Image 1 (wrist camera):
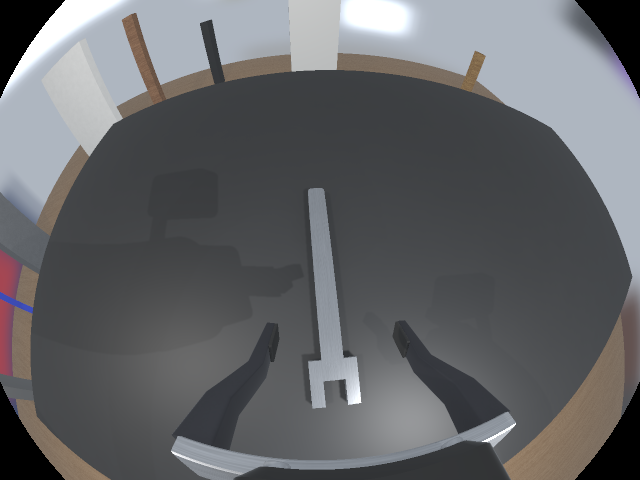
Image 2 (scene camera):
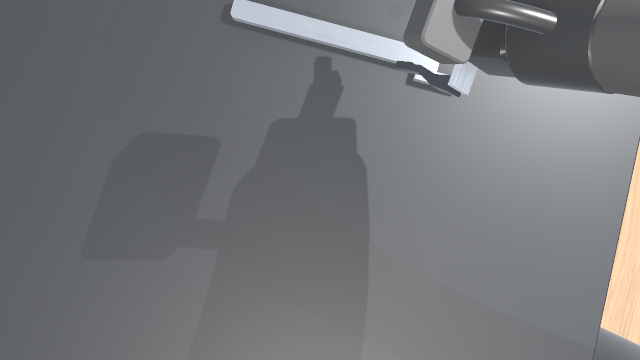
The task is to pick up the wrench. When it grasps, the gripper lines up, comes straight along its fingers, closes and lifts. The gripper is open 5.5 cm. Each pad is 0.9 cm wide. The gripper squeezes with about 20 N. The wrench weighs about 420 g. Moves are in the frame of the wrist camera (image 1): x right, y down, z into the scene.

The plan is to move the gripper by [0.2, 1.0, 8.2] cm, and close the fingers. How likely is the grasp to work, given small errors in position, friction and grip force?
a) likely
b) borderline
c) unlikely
c

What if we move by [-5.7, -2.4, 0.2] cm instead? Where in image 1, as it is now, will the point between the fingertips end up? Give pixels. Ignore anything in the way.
[220, 277]

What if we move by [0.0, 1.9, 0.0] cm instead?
[336, 365]
